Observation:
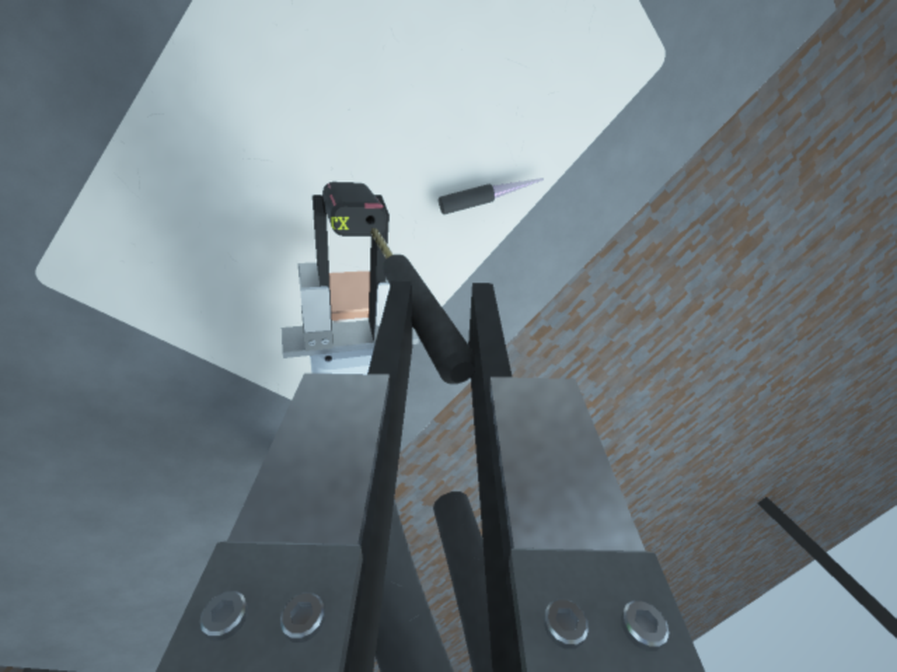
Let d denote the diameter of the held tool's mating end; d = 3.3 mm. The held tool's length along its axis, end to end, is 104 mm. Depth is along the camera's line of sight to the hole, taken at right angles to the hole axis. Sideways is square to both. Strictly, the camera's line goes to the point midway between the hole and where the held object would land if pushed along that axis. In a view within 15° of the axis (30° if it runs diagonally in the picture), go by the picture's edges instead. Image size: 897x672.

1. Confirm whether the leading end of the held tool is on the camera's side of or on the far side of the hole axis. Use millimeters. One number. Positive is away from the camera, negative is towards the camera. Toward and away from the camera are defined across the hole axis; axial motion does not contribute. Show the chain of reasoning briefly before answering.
Tip at [372, 228], hole at [370, 220]
Gap along the axis ≈ 20.6 mm
Pushed straight in, it lands at [364, 214]
Its miss has a component of 7.7 px towards the camera
Scale that way ≈ 2.1 px/mm
Offset = 7.7 / 2.1 = 3.7 mm
Answer: -3.7
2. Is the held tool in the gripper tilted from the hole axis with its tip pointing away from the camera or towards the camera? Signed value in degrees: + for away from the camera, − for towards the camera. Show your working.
If it were straight, the held tool would be seen about 20° from end-on
It's seen about 22° from end-on
Its rear end leans 22 - 20 = 2° away from the camera, so its tip points towards the camera
Answer: -2
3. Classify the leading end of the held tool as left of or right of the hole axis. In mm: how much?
Left, 1.2 mm
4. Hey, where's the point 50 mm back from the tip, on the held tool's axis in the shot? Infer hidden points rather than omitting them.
[402, 277]
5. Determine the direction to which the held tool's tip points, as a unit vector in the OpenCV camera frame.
[-0.33, -0.53, 0.78]
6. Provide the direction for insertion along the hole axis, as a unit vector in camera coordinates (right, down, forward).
[-0.31, -0.51, 0.80]
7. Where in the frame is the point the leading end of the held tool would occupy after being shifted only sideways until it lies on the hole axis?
[378, 233]
